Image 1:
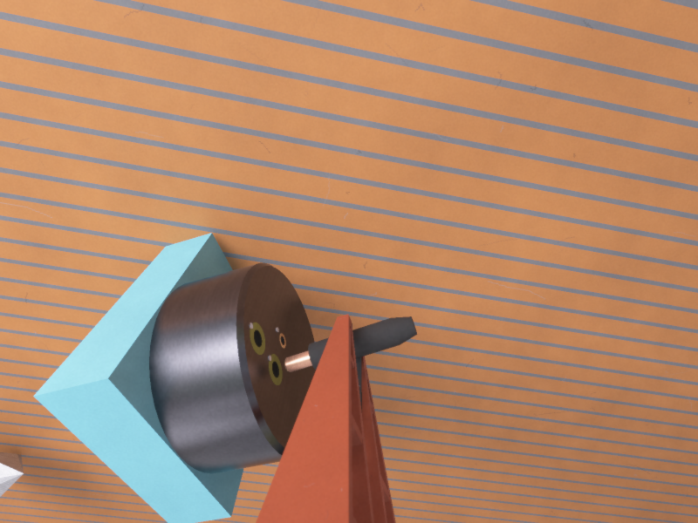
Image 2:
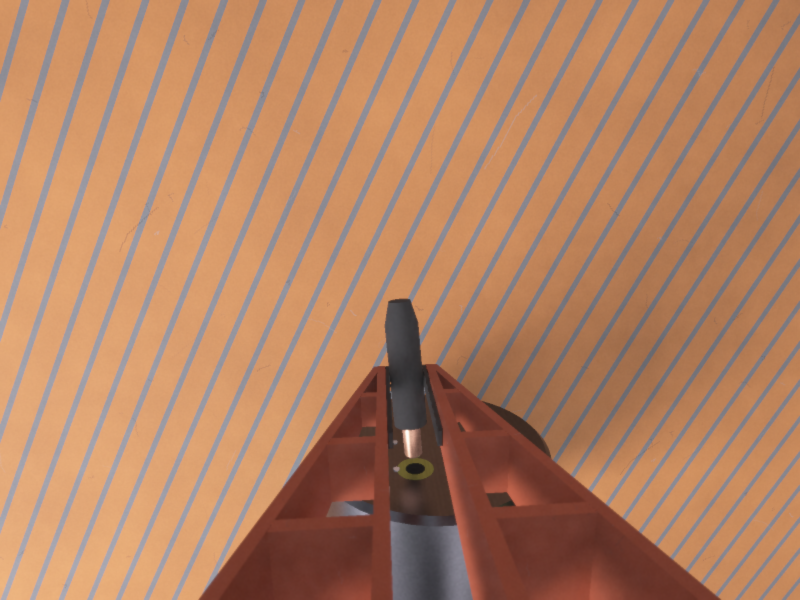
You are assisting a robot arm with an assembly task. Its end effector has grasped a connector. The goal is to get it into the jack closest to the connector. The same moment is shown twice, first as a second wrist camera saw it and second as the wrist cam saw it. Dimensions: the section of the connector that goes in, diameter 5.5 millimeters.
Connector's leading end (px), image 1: [286, 365]
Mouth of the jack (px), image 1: [275, 369]
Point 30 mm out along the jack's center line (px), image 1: [352, 352]
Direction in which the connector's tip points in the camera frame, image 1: [-0.93, 0.32, 0.16]
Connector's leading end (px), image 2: [413, 455]
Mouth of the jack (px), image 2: [415, 468]
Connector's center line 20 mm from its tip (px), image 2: [408, 395]
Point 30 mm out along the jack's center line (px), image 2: [413, 379]
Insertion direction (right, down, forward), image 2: [0.02, 0.97, 0.24]
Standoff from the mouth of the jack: 5 mm
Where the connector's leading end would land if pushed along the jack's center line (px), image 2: [414, 468]
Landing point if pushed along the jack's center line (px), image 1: [275, 368]
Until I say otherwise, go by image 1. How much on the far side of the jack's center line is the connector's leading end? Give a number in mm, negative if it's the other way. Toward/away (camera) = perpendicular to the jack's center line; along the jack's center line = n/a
0
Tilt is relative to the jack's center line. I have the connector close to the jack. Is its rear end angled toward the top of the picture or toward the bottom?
Top
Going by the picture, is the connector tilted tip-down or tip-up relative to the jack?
tip-down
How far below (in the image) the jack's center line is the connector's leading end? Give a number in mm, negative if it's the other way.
-1
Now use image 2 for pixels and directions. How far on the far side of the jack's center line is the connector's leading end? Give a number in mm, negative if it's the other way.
0
